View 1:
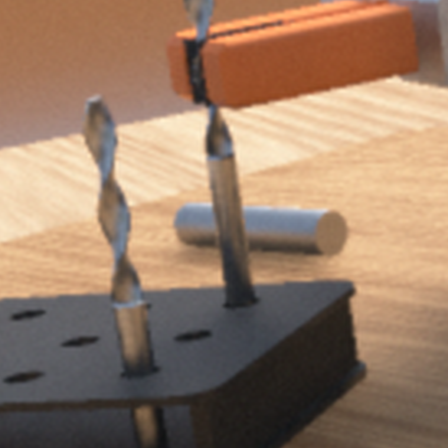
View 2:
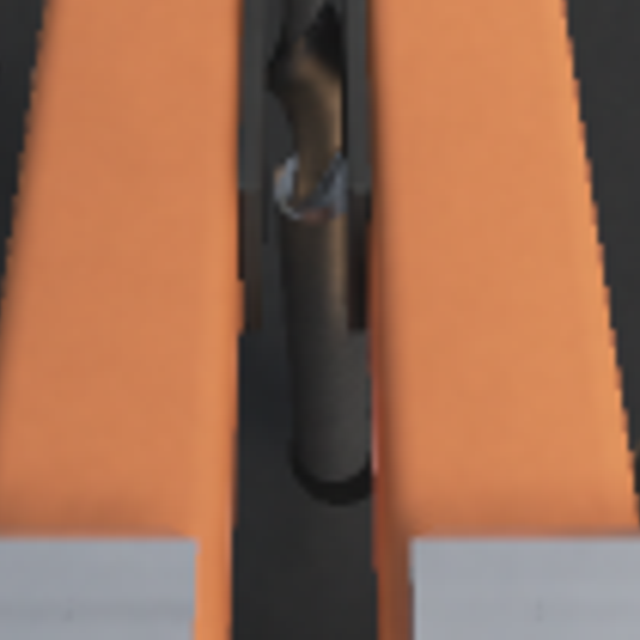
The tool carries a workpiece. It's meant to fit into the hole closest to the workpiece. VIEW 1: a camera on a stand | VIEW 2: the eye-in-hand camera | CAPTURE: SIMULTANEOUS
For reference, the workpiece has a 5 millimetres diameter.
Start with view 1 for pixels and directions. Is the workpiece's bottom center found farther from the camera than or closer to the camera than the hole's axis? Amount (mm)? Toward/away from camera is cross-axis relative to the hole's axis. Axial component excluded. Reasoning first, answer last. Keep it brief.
View 1: bottom at (241, 302), hole at (241, 303)
View 2: bottom at (333, 446), hole at (339, 452)
Let g be the gap along the axis, d the offset away from view 1's camera, and s the offset to the right in view 1
s ≈ -0.1 mm
In view 1 it looks 0.1 mm out along the axis: 0.98 g + 0.22 d = 0.1
In view 2 it looks -0.4 mm across the axis (right is positive): 0.95 d - 0.3 s = -0.4
Solving: g = 0.2 mm, d = -0.5 mm
Answer: Closer, 0.5 mm
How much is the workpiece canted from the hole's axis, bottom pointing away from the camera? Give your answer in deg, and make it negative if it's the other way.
3
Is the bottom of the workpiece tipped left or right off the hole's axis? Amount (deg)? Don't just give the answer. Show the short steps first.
Bottom at (241, 302)
30 mm back along its center line: (216, 128)
If it were straight, that would be at (213, 127)
The difference has a component of 2.4 px right
At about 6.06 px/mm, that's 2.4 / 6.06 = 0.4 mm
Its upper end leans asin(0.4 / 30) = 1° that way, so its bottom points left
Answer: Left, 1°
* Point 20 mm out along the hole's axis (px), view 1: (223, 187)
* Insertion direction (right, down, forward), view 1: [0.15, 0.95, 0.27]
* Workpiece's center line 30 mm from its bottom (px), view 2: (311, 128)
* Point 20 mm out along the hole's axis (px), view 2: (342, 249)
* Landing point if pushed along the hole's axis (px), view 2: (333, 449)
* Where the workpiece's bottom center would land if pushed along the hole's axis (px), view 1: (241, 303)
